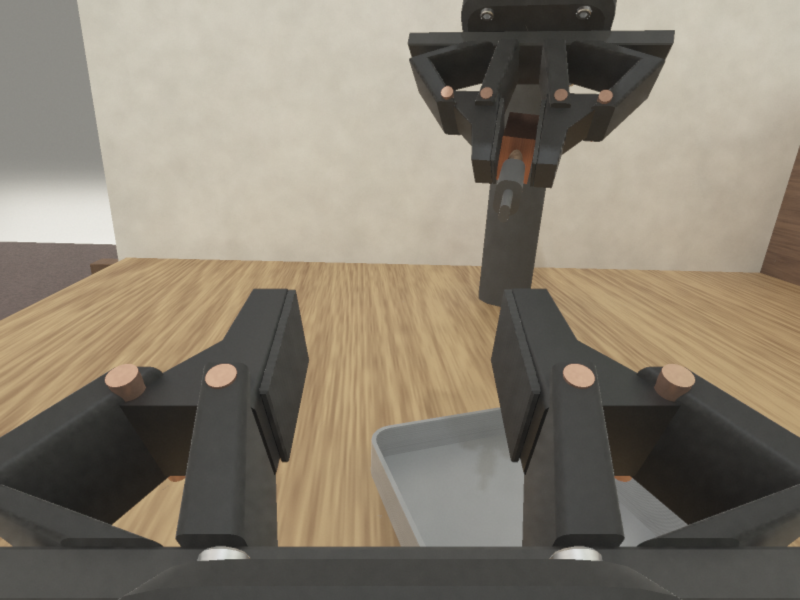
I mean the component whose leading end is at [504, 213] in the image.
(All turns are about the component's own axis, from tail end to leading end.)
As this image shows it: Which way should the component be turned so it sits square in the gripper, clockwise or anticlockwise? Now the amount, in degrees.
Anticlockwise, 5°

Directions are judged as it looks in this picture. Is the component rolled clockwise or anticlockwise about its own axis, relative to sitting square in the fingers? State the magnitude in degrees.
Clockwise, 5°

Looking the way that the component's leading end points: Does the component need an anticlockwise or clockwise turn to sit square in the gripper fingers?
Clockwise
